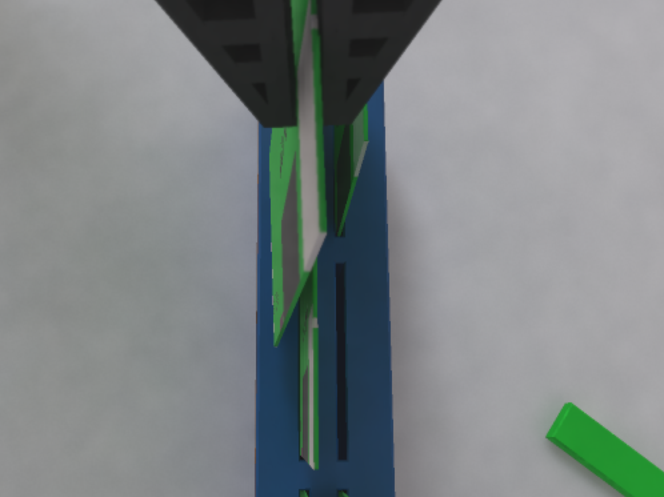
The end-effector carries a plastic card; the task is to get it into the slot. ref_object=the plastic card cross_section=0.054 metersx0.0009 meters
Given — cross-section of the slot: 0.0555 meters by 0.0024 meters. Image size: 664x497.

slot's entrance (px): [341, 358]
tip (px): [273, 249]
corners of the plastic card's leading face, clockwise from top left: [269, 160], [272, 160], [277, 341], [273, 341]
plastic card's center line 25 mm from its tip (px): [279, 213]
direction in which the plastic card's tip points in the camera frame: [-0.11, 0.15, 0.98]
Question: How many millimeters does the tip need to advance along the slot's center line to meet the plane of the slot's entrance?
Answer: Can't tell exactly when looking along the axis: probably 0 to 14 mm. A side view would help.
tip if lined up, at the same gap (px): [343, 355]
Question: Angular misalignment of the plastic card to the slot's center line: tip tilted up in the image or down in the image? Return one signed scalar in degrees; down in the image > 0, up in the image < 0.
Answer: 0
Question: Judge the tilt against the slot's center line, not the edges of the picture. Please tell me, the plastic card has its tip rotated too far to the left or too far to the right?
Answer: Too far to the left.
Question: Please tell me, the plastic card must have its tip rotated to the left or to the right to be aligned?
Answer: To the right.
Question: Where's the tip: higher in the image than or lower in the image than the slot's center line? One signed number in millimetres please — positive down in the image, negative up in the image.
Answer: -29
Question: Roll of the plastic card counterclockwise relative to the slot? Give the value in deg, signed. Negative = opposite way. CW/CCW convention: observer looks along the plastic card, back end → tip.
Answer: 2
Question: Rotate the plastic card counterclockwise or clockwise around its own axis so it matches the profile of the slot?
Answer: clockwise
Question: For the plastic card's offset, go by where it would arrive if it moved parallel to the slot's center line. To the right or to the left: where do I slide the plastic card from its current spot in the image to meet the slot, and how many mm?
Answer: To the right, 19 mm
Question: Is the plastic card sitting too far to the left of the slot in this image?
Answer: Yes
